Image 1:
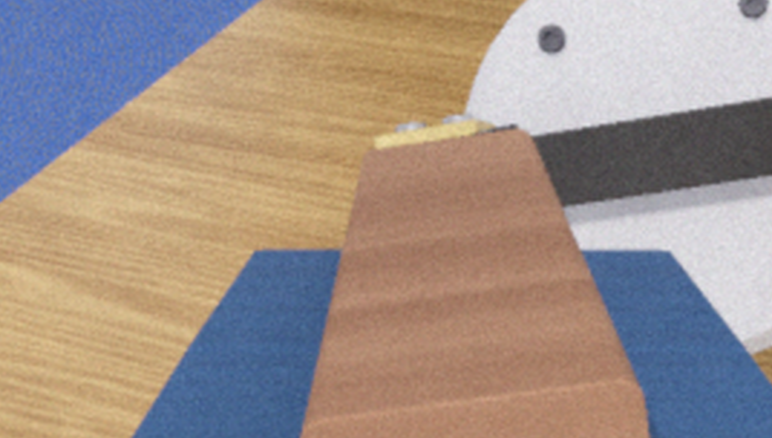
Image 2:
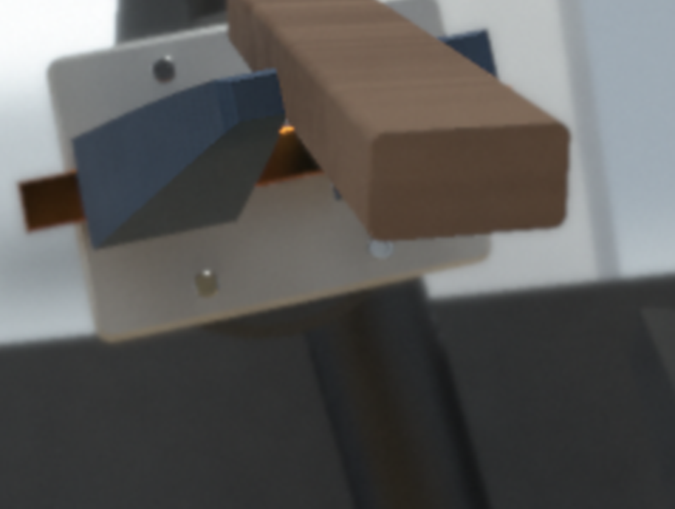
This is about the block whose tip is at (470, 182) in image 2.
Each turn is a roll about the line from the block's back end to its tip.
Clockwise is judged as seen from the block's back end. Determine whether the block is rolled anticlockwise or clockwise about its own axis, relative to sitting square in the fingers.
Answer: Anticlockwise
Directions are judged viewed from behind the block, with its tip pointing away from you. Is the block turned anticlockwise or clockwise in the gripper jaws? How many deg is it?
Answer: Anticlockwise, 8°
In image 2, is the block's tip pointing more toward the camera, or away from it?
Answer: Toward
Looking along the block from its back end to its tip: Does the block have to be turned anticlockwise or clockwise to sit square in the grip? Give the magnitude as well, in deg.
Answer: Clockwise, 8°
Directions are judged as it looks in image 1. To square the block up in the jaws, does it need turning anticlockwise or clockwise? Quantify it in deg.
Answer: Clockwise, 8°
